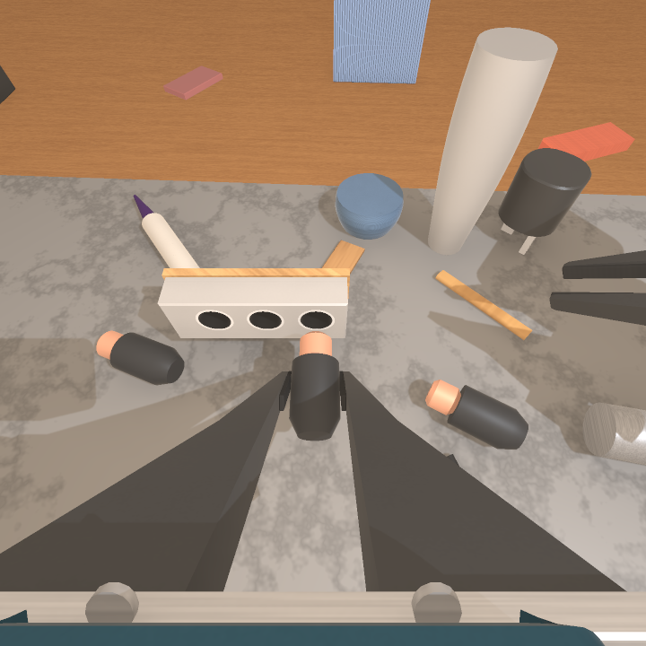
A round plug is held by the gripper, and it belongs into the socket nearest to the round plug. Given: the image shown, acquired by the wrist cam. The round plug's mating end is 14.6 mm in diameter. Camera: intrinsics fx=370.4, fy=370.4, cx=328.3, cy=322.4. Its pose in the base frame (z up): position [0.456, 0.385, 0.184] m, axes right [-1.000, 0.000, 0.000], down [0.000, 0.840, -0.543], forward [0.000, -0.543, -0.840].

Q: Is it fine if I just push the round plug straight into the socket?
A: Yes. It's lined up and straight, so slide it straight in.

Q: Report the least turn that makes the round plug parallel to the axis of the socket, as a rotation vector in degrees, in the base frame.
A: [0, 0, 0]

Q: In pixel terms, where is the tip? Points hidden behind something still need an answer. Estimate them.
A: (315, 336)

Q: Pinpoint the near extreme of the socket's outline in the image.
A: (316, 311)

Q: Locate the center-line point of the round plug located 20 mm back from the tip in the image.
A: (315, 376)

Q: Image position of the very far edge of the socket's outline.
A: (316, 328)

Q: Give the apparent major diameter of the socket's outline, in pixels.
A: 32

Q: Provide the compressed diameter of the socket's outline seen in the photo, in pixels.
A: 17

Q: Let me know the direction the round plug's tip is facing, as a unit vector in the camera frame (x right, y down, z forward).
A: [-0.01, -0.84, 0.54]

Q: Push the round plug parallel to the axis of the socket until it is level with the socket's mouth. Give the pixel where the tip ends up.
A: (316, 320)
